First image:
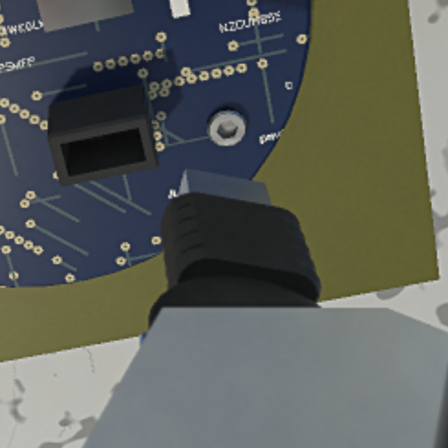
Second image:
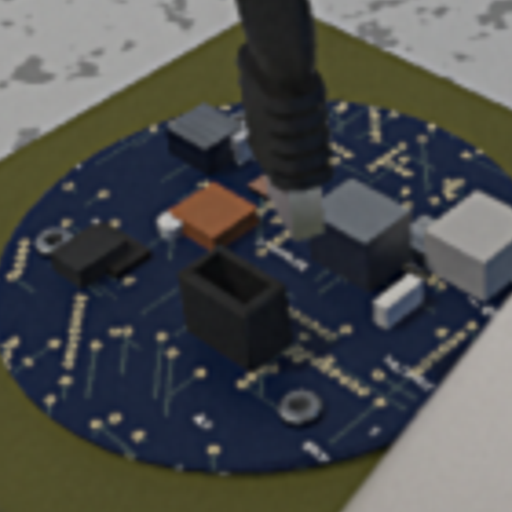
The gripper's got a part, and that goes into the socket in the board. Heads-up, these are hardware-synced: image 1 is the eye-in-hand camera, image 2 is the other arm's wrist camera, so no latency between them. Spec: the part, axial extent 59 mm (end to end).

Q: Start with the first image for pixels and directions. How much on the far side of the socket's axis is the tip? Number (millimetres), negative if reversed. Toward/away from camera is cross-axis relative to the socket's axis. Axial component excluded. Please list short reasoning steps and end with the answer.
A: The first image: tip at (220, 189), socket at (103, 152)
The second image: tip at (296, 216), socket at (231, 277)
Let g be the gap along the axis, d the offset away from the first image's camera, and s the offset to the right in the first image
s ≈ 12.7 mm
In the first image it looks 4.7 mm out along the axis: 0.44 g + 0.89 d - 0.09 s = 4.7
In the second image it looks 5.9 mm out along the axis: 0.75 g - 0.37 d - 0.54 s = 5.9
Solving: g = 16.3 mm, d = -1.5 mm
=> -1.5

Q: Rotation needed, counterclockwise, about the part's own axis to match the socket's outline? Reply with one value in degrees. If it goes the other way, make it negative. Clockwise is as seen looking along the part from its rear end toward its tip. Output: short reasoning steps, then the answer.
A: Across its tip, its midline runs from (182, 182) to (258, 196)
Matched to the socket, that would run from (182, 196) to (259, 181)
So it's rolled about 24° clockwise
=> 24

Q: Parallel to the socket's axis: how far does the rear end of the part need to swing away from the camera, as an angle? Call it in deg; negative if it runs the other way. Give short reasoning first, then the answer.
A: Tip at (220, 189)
20 mm back along its center line: (245, 291)
If it were straight, that would be at (247, 291)
The difference has a component of 0.0 px towards the camera
At about 9.09 px/mm, that's 0.0 / 9.09 = 0.0 mm
Its rear end leans asin(0.0 / 20) = 0° that way
=> 0

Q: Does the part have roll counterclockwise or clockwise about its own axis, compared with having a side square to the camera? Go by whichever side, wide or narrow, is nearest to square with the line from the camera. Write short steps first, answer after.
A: Across its tip, its midline runs from (182, 182) to (258, 196)
Square to the camera, that would run from (182, 197) to (259, 180)
So it's rolled about 26° clockwise
=> clockwise
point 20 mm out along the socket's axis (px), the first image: (108, 234)
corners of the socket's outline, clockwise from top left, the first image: (59, 144), (138, 127), (146, 160), (68, 176)
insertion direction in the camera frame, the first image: [0.01, -0.41, 0.91]
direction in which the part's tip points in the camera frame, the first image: [0.02, -0.41, 0.91]
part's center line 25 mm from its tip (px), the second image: (276, 32)
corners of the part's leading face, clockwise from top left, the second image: (269, 199), (297, 191), (323, 232), (294, 241)
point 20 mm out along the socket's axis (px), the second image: (213, 150)
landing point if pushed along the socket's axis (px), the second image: (306, 320)
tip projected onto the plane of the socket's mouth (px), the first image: (204, 126)
